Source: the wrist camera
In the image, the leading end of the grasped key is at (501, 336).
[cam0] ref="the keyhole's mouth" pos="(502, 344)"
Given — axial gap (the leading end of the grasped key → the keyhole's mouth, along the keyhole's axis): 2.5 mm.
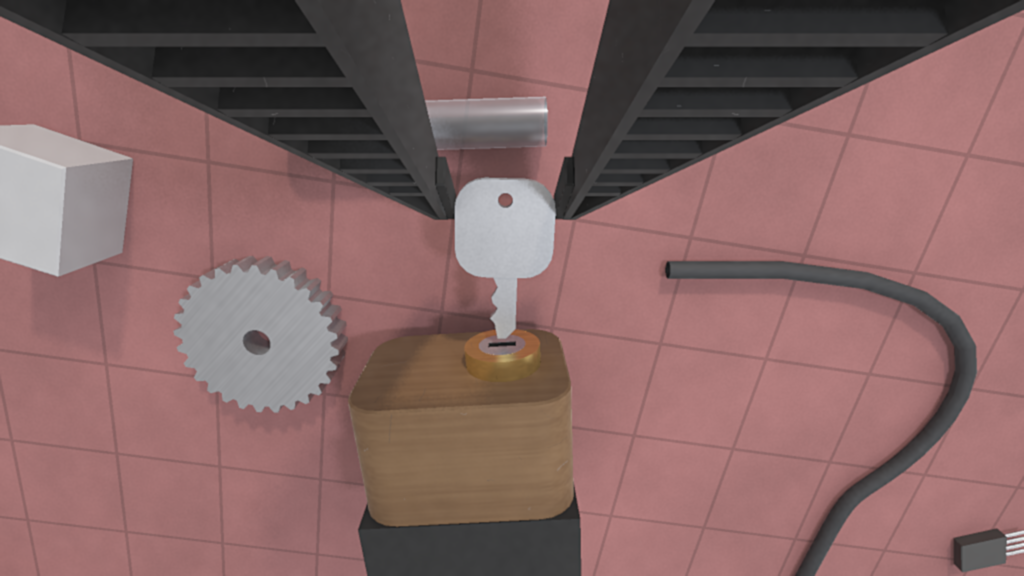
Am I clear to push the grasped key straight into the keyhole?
No. Tilt the grasped key's back end 5° to the left, pivoting on its leading end. Then guide it straight in.

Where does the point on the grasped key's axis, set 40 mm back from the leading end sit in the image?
(505, 197)

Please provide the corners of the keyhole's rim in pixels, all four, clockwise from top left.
(488, 342), (515, 341), (515, 345), (488, 347)

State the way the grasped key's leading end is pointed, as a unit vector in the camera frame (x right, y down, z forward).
[-0.03, 0.94, 0.33]

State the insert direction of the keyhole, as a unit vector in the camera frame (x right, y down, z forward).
[0.06, 0.94, 0.33]

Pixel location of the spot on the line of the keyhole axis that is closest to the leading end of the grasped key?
(501, 336)

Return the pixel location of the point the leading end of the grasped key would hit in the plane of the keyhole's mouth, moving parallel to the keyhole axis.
(502, 344)
